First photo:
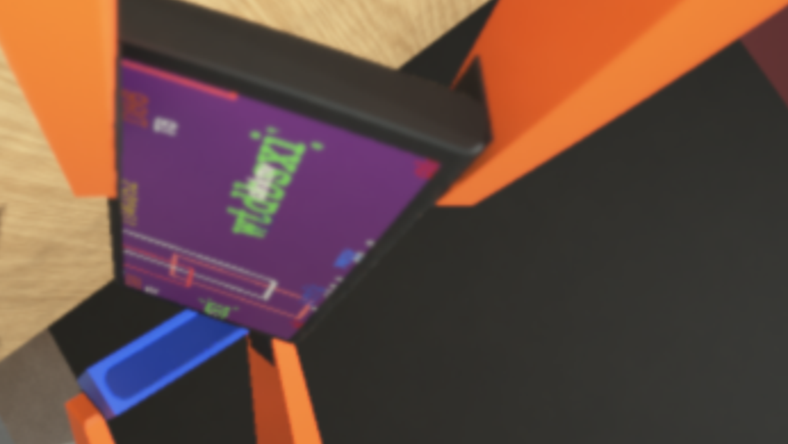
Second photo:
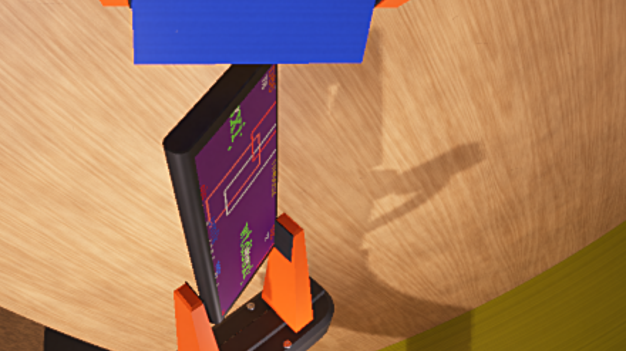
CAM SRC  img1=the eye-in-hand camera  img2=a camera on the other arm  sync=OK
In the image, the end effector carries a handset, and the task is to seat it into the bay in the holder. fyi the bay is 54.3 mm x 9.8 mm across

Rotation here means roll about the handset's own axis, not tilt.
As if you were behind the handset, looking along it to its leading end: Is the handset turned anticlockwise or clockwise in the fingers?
Clockwise

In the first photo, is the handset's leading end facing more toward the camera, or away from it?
Away

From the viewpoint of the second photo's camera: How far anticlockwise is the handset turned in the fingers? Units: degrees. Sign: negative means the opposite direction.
19

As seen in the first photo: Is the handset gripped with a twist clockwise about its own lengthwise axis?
Yes
